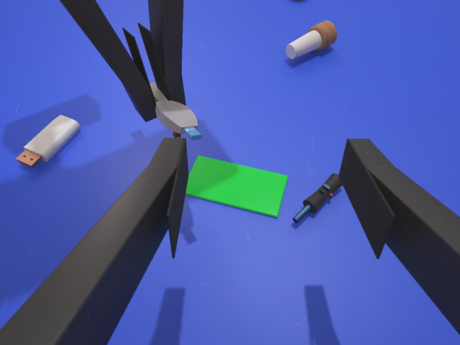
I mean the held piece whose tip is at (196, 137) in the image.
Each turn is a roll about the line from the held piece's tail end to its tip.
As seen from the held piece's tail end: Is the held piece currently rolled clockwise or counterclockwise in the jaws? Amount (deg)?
20° counterclockwise

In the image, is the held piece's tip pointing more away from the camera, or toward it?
toward

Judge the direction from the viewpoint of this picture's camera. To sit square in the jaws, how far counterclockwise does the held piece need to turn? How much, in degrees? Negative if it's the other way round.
20

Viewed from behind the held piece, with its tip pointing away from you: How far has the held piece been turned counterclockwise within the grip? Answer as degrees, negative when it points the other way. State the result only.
20
